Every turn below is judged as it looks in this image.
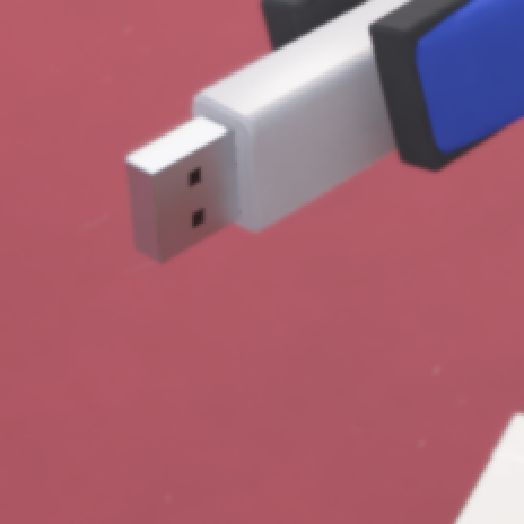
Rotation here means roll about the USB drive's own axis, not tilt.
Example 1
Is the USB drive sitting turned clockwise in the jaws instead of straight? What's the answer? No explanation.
yes
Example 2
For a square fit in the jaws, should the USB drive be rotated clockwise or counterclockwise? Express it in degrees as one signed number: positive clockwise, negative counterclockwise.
-12
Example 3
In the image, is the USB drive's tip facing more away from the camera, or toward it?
toward
